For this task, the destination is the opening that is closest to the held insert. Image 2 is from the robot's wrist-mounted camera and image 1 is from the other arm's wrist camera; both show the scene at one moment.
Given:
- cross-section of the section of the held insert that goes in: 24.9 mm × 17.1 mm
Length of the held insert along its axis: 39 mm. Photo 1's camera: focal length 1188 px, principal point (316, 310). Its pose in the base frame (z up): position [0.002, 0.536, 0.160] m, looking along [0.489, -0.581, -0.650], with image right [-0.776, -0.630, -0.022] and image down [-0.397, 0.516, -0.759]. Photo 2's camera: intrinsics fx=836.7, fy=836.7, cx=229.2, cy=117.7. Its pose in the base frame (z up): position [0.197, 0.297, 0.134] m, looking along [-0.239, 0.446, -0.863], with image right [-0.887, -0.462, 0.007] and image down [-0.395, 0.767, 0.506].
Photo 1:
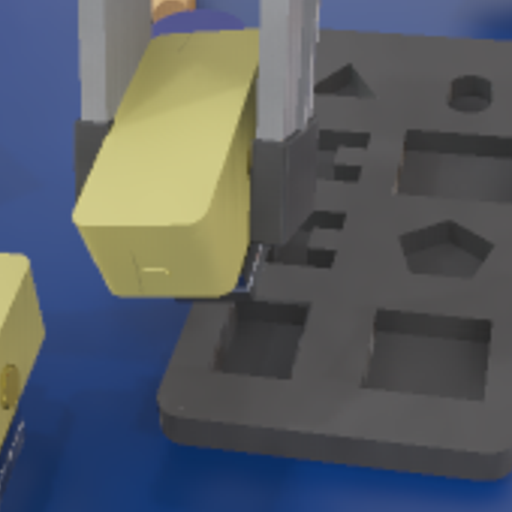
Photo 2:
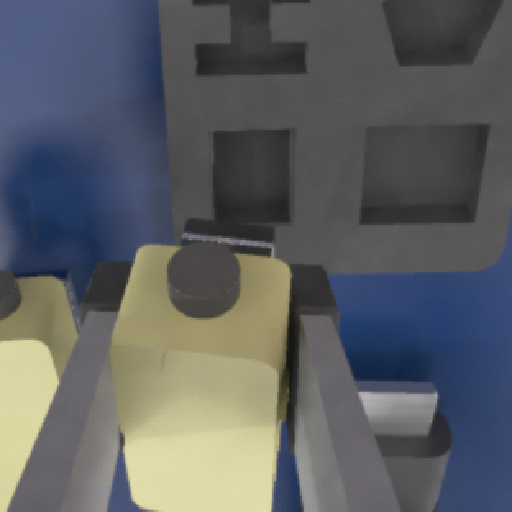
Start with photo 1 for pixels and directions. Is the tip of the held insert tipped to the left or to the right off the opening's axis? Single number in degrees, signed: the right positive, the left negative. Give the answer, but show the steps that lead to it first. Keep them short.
Tip at (229, 260)
30 mm back along its center line: (188, 157)
If it were straight, that would be at (218, 141)
The difference has a component of 31.2 px to the left
At about 5.12 px/mm, that's 31.2 / 5.12 = 6.1 mm
Its tail end leans asin(6.1 / 30) = 12° that way, so its tip points to the right
Answer: 12
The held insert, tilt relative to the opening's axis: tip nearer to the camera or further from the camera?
further
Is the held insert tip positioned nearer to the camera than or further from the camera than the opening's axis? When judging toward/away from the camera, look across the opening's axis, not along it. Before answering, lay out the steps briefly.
Photo 1: tip at (229, 260), opening at (261, 335)
Photo 2: tip at (231, 261), opening at (252, 179)
Let g be the gap along the axis, d the offset away from photo 1's camera, and s the offset to the right in photo 1
s ≈ -5.8 mm
In photo 1 it looks 16.4 mm out along the axis: 0.75 g + 0.66 d + 0.01 s = 16.4
In photo 2 it looks 16.3 mm out along the axis: 0.57 g - 0.8 d - 0.19 s = 16.3
Solving: g = 23.8 mm, d = -2.1 mm
Answer: nearer
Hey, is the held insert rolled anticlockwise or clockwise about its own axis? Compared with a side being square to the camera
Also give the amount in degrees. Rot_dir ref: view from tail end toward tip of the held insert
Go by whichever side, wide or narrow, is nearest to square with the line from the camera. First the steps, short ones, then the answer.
Across its tip, its midline runs from (193, 261) to (265, 260)
Square to the camera, that would run from (193, 274) to (264, 247)
So it's rolled about 29° clockwise
Answer: clockwise, 29°
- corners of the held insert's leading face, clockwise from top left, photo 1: (207, 221), (277, 220), (253, 303), (179, 303)
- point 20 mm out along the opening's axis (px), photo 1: (256, 266)
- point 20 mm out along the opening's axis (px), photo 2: (255, 235)
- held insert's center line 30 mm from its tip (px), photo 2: (206, 394)
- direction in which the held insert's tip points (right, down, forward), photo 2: [0.15, -0.65, 0.75]
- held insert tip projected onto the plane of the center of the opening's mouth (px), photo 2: (230, 193)
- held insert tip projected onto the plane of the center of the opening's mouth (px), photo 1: (236, 343)
